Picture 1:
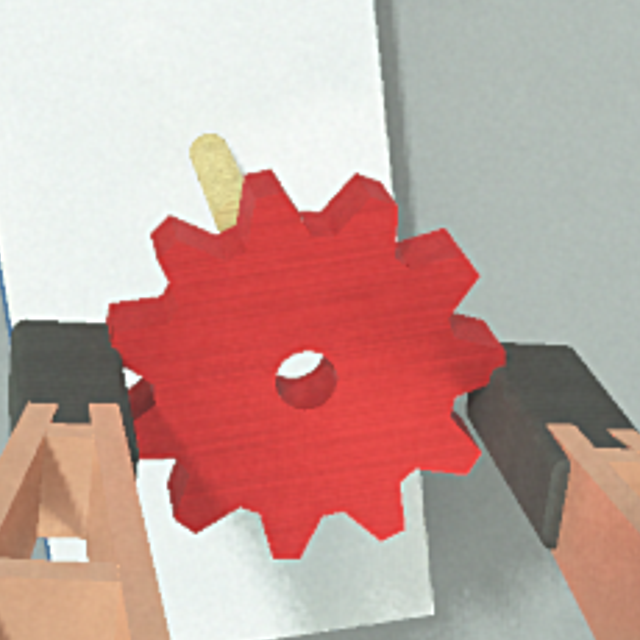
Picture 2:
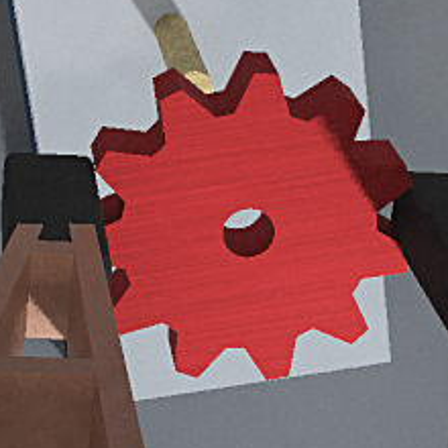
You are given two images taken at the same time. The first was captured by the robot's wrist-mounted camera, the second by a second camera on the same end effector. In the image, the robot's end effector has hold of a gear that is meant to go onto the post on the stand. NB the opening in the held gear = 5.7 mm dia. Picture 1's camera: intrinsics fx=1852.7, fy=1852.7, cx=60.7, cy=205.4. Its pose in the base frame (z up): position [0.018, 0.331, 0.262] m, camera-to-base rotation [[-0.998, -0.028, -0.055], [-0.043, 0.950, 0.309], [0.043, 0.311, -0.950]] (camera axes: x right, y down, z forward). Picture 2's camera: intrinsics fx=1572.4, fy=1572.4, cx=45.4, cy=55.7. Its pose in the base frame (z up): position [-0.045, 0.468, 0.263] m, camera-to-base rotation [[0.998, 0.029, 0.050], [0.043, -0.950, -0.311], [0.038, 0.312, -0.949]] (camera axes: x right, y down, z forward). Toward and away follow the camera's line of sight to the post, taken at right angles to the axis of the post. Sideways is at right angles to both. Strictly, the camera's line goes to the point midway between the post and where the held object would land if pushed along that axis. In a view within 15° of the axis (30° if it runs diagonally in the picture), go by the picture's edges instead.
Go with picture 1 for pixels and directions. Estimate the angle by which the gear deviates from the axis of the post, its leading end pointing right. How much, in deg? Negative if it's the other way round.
0
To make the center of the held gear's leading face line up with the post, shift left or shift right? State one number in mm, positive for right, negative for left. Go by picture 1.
0
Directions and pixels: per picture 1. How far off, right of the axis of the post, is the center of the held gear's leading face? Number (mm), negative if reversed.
0
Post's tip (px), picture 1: (238, 221)
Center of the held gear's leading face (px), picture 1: (293, 349)
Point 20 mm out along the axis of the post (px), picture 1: (263, 281)
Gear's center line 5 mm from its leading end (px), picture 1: (302, 370)
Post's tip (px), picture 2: (194, 89)
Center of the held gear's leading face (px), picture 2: (237, 205)
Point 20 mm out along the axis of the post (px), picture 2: (215, 143)
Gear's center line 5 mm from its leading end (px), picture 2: (244, 223)
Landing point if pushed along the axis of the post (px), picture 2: (193, 90)
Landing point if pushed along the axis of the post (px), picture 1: (238, 219)
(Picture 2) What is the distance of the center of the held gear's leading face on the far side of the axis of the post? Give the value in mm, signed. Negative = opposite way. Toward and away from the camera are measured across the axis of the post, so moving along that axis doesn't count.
0
